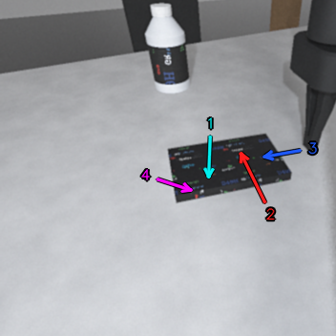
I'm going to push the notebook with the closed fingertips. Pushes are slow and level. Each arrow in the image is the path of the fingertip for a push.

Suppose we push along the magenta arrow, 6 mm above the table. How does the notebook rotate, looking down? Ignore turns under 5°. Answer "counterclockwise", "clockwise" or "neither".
counterclockwise
